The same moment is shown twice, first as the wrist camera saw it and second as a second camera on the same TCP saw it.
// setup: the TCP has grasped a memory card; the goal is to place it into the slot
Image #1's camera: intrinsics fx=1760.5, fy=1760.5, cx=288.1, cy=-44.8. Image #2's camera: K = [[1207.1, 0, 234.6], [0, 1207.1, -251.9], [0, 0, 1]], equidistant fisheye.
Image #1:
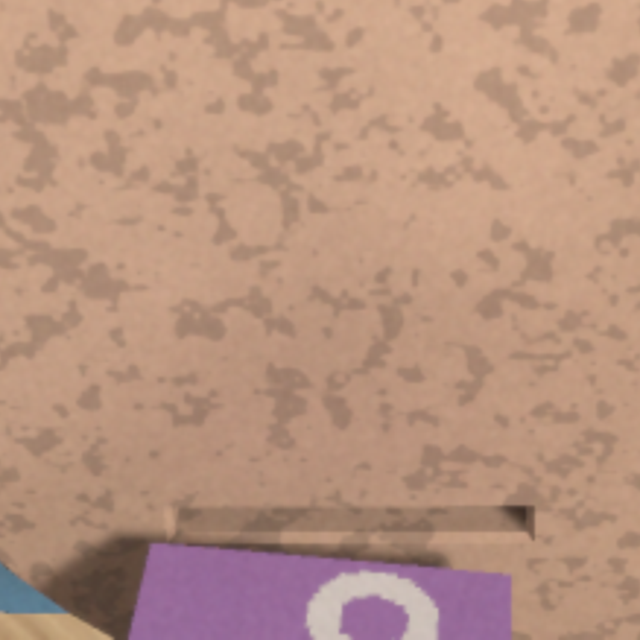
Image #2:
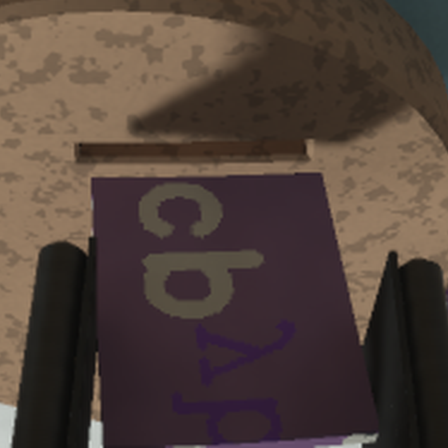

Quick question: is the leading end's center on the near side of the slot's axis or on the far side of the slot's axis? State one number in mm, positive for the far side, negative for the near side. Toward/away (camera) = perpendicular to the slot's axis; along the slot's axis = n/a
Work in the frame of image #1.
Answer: -0.1
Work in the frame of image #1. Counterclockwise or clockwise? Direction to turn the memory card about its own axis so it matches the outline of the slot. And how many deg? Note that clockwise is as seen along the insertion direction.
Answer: 3° counterclockwise
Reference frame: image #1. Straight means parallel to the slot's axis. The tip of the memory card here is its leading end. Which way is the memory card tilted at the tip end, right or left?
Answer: Right
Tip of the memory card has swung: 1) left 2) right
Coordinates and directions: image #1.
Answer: 2
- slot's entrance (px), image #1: (348, 525)
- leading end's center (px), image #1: (329, 567)
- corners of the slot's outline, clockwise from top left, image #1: (171, 512), (527, 512), (526, 537), (174, 538)
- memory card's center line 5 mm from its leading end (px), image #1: (322, 627)
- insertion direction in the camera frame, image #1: [0.05, -0.47, 0.88]
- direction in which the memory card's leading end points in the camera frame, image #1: [0.11, -0.47, 0.88]
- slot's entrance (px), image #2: (194, 153)
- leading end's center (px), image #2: (206, 181)
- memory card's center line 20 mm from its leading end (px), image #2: (227, 338)
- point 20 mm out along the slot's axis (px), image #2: (200, 304)
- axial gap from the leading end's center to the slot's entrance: 3.9 mm
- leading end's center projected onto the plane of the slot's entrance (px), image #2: (205, 154)
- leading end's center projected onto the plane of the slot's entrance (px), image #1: (331, 523)
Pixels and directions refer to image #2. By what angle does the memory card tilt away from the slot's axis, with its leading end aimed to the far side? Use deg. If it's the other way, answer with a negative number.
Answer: 0
